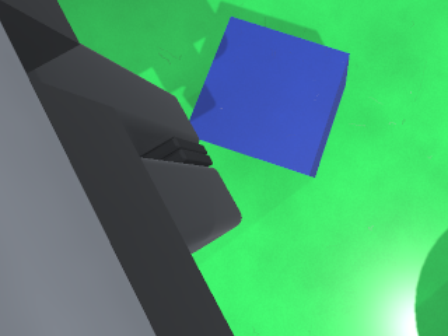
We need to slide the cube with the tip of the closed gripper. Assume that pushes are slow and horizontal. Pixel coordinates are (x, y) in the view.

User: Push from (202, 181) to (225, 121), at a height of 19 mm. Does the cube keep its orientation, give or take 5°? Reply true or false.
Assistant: false
